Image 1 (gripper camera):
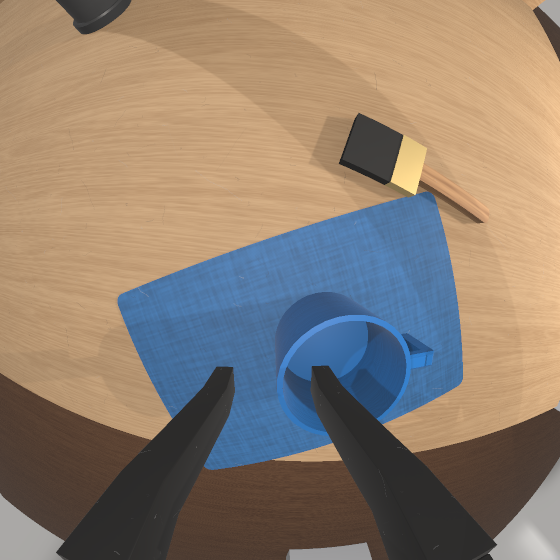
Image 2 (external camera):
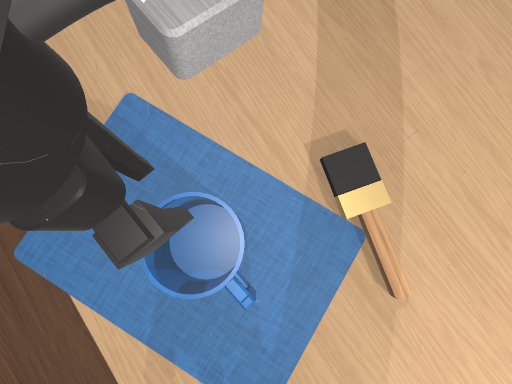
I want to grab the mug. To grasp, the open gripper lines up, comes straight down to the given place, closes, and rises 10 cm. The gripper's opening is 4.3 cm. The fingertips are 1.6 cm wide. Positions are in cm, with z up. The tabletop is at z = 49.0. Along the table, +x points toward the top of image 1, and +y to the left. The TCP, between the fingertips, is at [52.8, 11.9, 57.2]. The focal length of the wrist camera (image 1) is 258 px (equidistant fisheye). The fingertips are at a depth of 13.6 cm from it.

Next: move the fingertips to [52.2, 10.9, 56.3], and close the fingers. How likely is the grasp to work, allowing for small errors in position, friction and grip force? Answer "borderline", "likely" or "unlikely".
borderline
